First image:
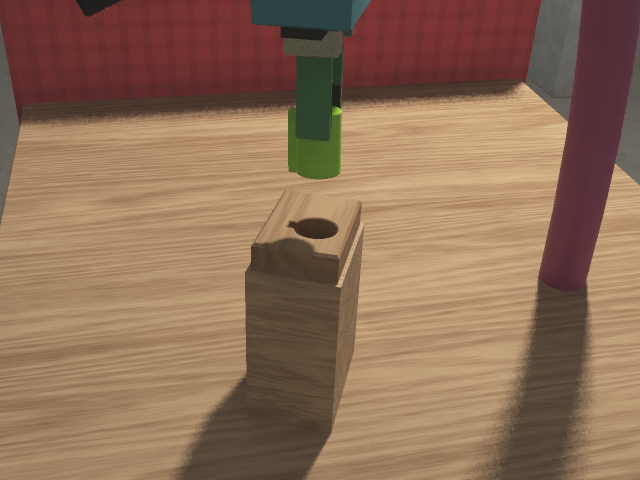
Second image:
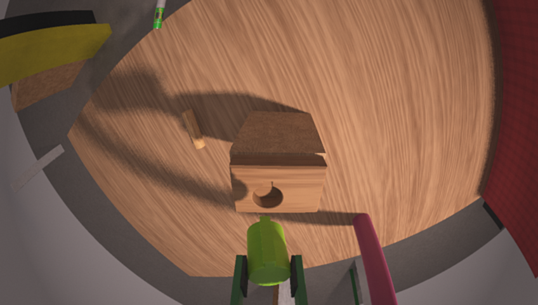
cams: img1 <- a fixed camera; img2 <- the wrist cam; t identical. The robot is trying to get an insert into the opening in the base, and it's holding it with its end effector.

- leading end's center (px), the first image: [318, 172]
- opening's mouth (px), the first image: [315, 227]
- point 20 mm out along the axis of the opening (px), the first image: [317, 200]
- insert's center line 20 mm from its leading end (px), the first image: [318, 142]
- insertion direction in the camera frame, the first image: [-0.05, 0.87, 0.48]
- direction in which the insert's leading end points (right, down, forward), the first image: [-0.01, 0.92, 0.39]
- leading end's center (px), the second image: [264, 232]
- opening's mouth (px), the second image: [267, 197]
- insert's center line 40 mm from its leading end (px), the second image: [269, 276]
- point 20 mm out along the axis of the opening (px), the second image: [267, 213]
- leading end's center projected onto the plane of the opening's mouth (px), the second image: [265, 197]
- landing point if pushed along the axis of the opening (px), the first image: [315, 228]
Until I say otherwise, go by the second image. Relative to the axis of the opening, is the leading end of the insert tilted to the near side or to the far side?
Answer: far side
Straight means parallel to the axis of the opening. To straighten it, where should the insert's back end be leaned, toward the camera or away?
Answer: It should be leaned away from the camera.
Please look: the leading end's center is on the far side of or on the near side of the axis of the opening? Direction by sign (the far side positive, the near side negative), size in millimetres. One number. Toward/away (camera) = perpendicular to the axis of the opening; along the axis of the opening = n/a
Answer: -0.1
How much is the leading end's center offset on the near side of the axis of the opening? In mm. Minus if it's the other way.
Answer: 0.1
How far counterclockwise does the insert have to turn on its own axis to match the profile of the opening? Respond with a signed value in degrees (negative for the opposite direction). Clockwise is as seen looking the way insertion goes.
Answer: -1
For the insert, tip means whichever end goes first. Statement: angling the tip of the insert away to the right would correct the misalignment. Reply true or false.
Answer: true
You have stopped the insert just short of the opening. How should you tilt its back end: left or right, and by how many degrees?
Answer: Left, 5°
